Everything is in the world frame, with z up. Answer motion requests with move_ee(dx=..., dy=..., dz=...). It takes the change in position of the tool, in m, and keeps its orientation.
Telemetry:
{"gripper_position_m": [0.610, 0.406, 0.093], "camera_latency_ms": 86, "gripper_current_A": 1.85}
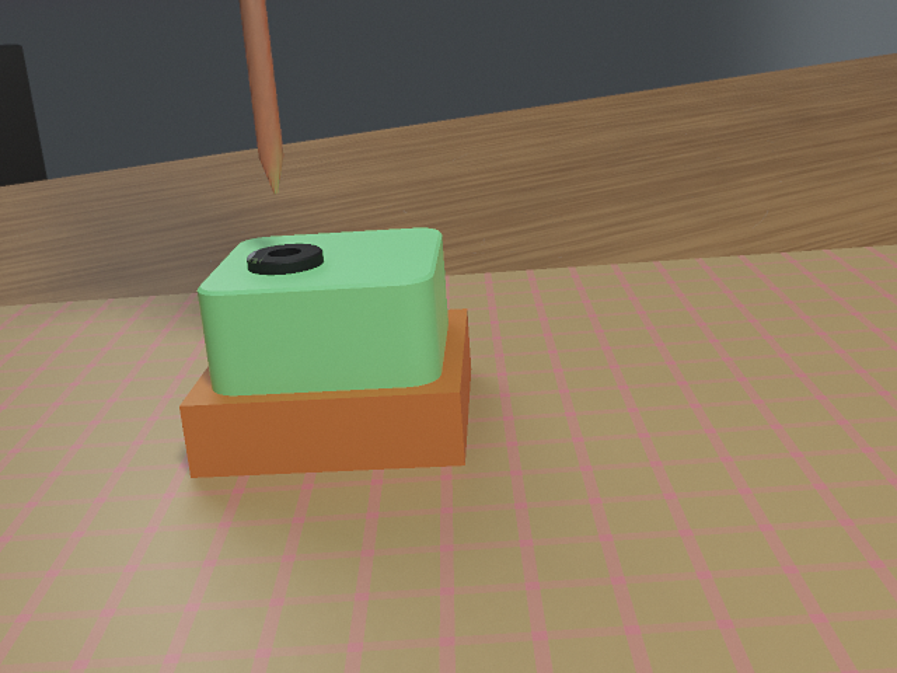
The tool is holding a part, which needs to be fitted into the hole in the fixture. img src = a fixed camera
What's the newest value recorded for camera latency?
86 ms
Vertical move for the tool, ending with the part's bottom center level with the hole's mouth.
move_ee(dx=0.000, dy=0.000, dz=-0.012)
